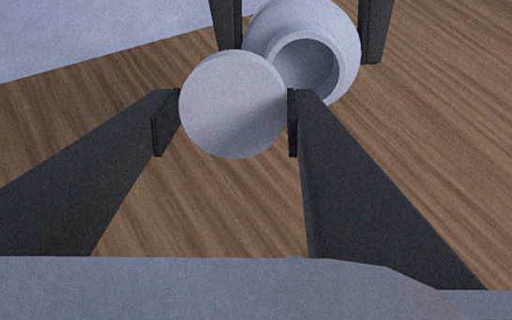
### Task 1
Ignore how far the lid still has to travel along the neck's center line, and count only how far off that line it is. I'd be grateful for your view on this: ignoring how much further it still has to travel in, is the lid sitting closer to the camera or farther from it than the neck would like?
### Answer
farther
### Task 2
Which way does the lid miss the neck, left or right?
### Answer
left
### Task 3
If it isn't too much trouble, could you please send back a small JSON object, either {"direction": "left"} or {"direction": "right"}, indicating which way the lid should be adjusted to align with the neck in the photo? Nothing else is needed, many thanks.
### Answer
{"direction": "right"}
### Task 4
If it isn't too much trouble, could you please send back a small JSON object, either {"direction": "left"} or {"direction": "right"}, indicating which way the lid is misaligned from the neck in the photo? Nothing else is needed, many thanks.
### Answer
{"direction": "left"}
